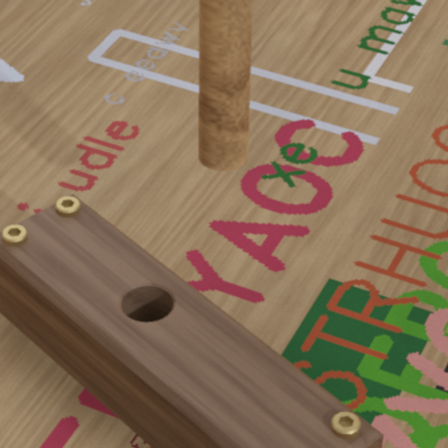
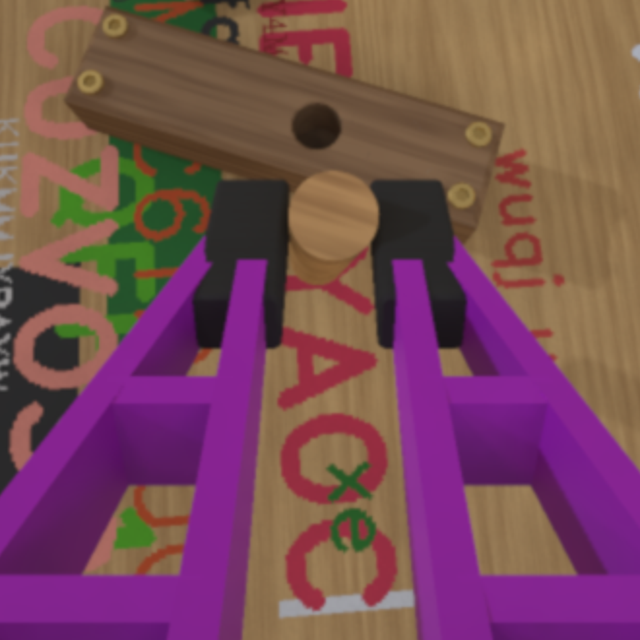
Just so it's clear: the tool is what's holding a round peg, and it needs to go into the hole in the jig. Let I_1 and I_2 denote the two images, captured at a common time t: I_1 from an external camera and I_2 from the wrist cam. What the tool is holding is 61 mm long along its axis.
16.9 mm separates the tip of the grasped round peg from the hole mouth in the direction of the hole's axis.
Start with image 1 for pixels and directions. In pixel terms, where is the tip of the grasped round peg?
(223,157)
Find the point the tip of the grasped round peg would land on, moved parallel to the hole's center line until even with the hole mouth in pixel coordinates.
(222,214)
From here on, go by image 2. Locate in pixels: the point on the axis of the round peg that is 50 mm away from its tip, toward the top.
(329,226)
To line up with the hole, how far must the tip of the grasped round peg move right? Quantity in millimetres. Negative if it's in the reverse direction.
0
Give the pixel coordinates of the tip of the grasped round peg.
(317,256)
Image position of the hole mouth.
(317,125)
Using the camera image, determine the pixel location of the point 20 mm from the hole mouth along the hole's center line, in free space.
(315,93)
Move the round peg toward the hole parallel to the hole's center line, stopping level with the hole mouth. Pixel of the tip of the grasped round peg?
(318,270)
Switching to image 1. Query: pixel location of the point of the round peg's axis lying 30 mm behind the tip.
(225,36)
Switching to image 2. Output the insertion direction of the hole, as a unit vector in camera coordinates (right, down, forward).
[0.00, 0.30, 0.95]
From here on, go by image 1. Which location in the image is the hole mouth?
(147,302)
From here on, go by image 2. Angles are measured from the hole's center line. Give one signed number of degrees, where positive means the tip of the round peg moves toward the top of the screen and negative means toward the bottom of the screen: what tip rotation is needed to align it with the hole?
-5.2
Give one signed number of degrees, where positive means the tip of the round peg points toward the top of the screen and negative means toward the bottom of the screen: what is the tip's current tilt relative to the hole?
5.2
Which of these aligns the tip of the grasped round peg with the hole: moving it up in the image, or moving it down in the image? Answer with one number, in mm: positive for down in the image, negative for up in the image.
-34
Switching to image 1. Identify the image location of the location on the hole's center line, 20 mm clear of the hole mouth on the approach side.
(144,233)
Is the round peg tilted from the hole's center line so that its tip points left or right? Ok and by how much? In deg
left, 0.4 deg
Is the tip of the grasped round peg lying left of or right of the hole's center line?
right
